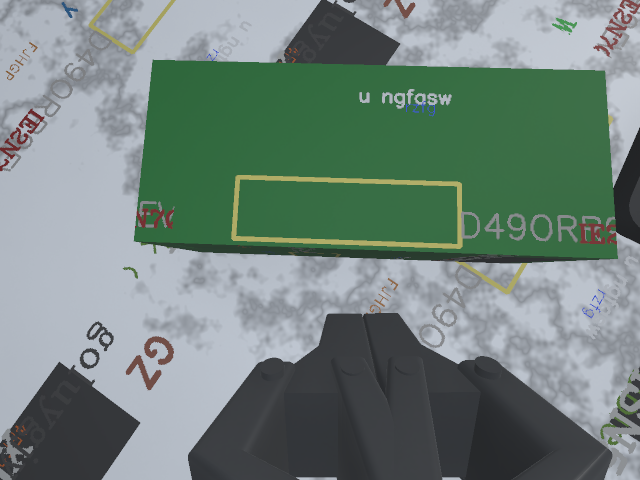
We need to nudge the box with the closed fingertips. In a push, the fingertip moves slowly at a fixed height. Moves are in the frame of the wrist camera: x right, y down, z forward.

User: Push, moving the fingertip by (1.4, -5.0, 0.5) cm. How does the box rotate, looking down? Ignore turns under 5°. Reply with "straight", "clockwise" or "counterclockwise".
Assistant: counterclockwise

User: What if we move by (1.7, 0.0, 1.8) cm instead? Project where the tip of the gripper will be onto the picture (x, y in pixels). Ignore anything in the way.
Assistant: (406, 328)

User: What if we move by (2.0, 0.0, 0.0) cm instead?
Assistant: (434, 347)
